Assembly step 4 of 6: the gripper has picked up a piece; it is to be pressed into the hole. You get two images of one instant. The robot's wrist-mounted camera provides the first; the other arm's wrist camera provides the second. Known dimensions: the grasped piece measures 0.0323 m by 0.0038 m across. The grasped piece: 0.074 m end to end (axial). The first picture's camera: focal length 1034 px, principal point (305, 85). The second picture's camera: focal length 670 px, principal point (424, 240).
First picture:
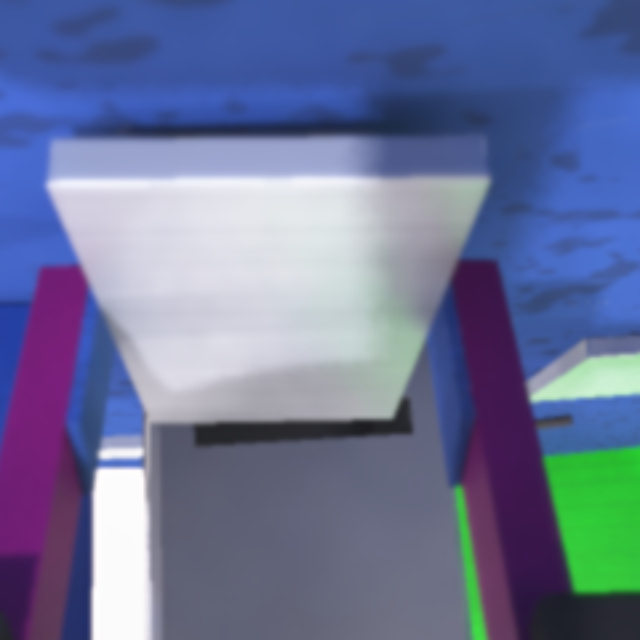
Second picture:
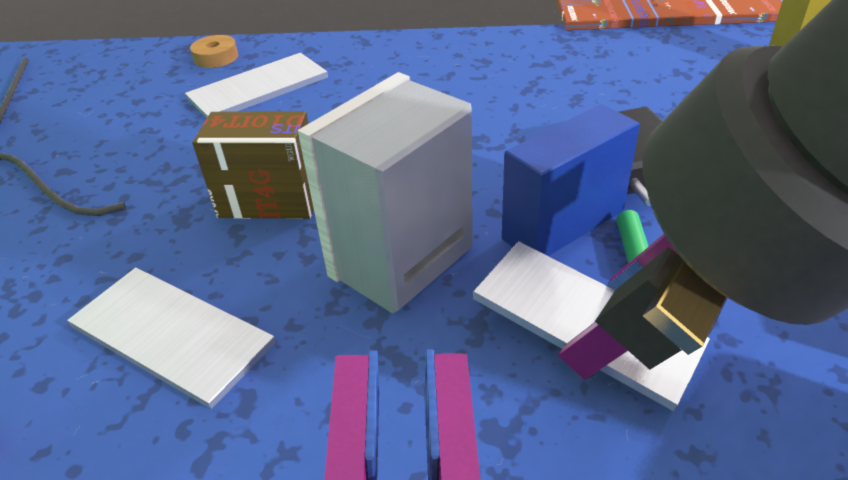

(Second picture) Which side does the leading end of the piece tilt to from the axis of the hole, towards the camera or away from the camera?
Towards
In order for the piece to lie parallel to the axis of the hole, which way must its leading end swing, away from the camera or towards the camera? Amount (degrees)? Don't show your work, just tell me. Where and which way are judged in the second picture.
Away, 10°
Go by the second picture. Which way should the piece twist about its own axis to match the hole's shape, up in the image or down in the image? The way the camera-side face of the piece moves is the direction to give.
Down
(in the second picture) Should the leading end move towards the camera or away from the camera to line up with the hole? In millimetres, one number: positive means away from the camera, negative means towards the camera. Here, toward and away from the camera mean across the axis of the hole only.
-4.8
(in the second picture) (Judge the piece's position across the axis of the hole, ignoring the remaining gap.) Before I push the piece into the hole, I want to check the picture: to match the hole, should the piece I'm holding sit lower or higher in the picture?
lower
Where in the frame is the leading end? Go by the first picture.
(271, 406)
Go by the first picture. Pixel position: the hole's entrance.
(304, 420)
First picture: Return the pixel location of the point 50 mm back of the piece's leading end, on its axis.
(270, 274)
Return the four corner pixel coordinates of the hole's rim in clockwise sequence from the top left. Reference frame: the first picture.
(193, 406), (409, 395), (413, 433), (194, 447)
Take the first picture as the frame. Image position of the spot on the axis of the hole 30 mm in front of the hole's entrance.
(337, 395)
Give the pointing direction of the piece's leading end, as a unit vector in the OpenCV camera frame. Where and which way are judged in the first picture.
[-0.03, 0.51, 0.86]
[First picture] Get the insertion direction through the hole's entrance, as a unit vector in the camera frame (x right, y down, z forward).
[-0.14, 0.40, 0.91]
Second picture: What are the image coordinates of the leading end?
(495, 268)
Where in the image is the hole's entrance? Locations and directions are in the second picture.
(435, 254)
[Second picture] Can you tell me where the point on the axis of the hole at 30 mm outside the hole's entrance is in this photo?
(500, 290)
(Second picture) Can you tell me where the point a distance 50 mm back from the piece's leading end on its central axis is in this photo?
(623, 336)
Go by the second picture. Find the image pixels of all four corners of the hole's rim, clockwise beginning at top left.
(404, 274), (463, 225), (464, 236), (405, 285)
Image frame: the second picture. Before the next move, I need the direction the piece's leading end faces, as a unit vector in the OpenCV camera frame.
[-0.82, -0.44, 0.37]
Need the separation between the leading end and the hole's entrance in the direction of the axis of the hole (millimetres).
22.3 mm
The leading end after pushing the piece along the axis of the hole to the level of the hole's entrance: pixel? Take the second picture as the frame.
(448, 243)
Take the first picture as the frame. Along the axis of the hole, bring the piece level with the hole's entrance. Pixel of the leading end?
(255, 423)
